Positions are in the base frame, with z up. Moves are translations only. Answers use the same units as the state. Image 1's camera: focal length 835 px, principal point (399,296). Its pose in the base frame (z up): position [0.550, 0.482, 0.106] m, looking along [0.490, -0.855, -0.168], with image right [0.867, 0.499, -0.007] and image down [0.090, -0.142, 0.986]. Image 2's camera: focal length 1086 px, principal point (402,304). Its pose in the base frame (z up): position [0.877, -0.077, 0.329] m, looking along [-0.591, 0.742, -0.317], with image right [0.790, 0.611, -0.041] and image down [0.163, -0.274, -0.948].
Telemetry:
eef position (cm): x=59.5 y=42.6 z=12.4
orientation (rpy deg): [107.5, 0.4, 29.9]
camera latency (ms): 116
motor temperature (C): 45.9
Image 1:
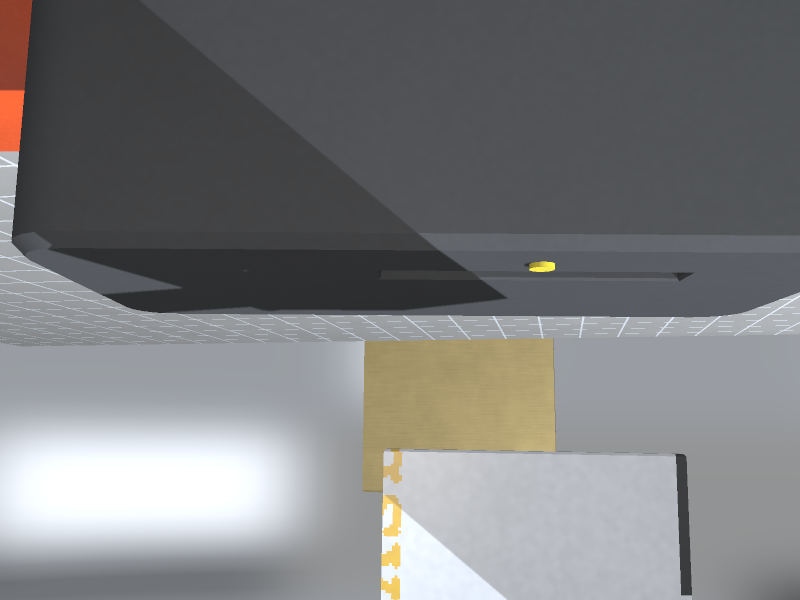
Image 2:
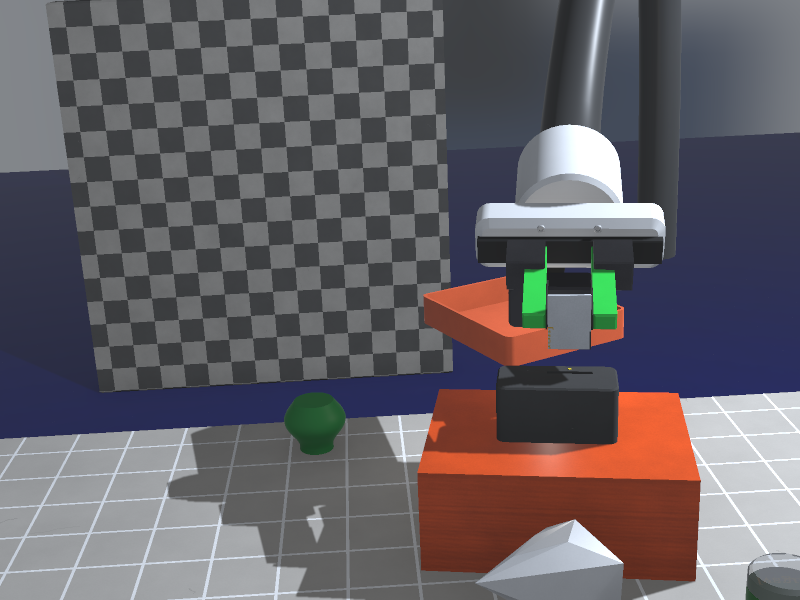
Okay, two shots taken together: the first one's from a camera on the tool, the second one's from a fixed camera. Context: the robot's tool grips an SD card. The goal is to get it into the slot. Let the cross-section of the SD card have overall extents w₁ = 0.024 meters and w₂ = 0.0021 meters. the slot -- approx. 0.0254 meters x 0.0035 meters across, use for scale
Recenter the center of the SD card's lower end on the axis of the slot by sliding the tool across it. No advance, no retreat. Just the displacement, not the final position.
x=0.0 y=0.0 z=0.0

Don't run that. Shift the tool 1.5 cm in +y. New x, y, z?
x=59.5 y=44.1 z=12.4
